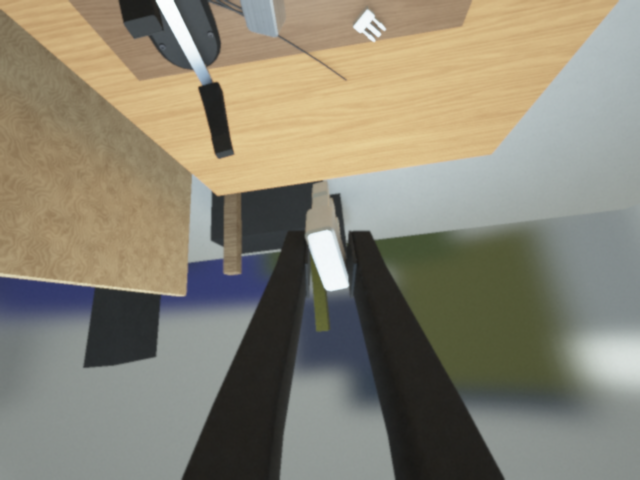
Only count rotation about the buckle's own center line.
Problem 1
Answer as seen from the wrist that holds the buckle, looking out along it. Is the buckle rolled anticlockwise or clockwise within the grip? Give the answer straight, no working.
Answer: anticlockwise
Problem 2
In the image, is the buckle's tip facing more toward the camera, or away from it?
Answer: away
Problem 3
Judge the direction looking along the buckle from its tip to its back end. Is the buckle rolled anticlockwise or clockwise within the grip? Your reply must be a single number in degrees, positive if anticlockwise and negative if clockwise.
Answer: -16
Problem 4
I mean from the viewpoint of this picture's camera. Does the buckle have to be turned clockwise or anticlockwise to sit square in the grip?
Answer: clockwise
